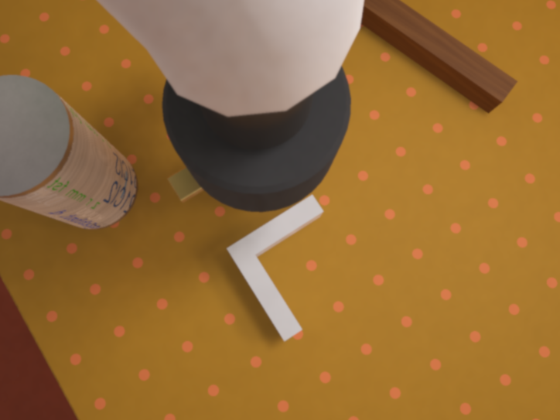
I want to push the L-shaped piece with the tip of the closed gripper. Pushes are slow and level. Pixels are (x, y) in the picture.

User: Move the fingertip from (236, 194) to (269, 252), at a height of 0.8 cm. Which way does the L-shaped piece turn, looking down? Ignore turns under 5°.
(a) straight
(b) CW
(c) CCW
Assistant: a
